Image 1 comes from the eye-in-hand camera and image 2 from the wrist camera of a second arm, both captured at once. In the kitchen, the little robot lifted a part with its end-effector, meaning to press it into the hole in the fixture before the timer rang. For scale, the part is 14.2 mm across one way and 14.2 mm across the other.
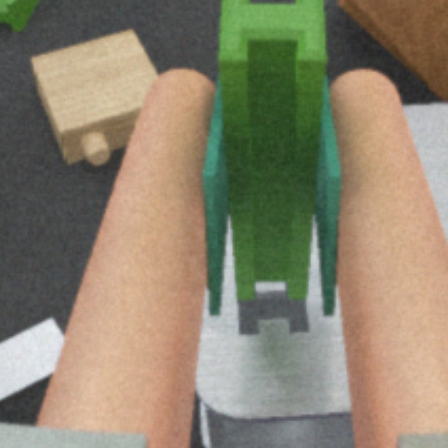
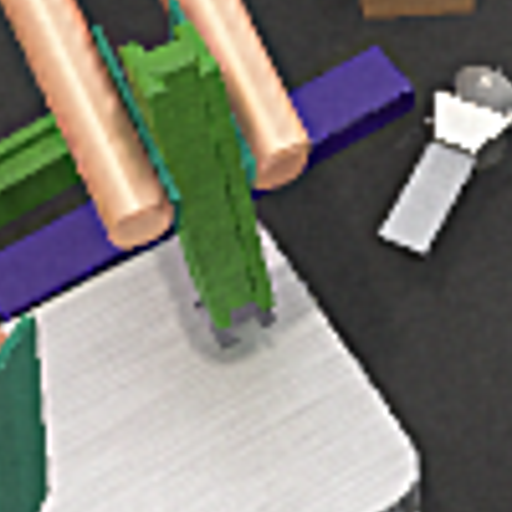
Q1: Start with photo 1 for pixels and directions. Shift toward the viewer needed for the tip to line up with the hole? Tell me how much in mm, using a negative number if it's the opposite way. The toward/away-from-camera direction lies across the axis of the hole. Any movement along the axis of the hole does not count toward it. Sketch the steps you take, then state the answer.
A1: Photo 1: tip at (271, 270), hole at (272, 304)
Photo 2: tip at (235, 298), hole at (235, 311)
Let g be the gap along the axis, d the offset away from photo 1's camera, and s the offset to the right in photo 1
s ≈ -0.1 mm
In photo 1 it looks 7.1 mm out along the axis: 0.54 g + 0.84 d = 7.1
In photo 2 it looks 2.9 mm out along the axis: 0.49 g - 0.85 d - 0.19 s = 2.9
Solving: g = 9.7 mm, d = 2.2 mm
Answer: 2.2

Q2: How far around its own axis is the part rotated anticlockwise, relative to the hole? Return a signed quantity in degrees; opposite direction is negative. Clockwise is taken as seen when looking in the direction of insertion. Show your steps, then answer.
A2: Across its tip, its midline runs from (242, 270) to (301, 270)
Matched to the hole, that would run from (242, 272) to (301, 268)
So it's rolled about 4° clockwise
Answer: -4

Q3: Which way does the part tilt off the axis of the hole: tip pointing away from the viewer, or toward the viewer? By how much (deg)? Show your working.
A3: If it were straight, the part would be seen about 35° from end-on
It's seen about 27° from end-on
Its top leans 35 - 27 = 8° toward the viewer, so its tip points away from the viewer
Answer: away, 8 deg

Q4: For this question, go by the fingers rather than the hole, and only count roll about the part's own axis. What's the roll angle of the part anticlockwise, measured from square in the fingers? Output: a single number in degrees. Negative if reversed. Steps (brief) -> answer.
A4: Across its tip, its midline runs from (242, 270) to (301, 270)
Square in the fingers, that would run from (242, 270) to (301, 270)
So it's rolled about 0°
Answer: 0

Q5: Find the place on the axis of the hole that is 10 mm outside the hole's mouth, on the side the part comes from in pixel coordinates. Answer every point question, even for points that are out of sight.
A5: (272, 278)

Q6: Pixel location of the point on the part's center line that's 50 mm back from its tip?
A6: (272, 125)

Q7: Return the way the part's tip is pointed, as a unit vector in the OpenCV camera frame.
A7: [-0.02, 0.68, 0.73]

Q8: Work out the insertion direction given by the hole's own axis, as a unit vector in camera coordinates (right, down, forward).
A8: [-0.02, 0.78, 0.63]

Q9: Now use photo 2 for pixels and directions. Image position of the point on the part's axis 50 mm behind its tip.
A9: (193, 148)

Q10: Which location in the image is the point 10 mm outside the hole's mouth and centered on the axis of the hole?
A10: (230, 290)

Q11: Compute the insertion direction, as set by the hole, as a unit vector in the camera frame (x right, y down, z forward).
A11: [0.02, 0.50, 0.86]

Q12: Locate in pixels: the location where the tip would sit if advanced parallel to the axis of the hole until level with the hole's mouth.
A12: (240, 318)

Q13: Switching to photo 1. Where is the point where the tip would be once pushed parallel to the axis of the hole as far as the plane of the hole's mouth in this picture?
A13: (271, 296)

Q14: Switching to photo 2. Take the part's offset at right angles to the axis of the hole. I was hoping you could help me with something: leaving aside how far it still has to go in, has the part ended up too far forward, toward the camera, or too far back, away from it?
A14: forward

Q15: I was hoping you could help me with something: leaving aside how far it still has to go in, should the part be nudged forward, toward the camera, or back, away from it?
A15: back
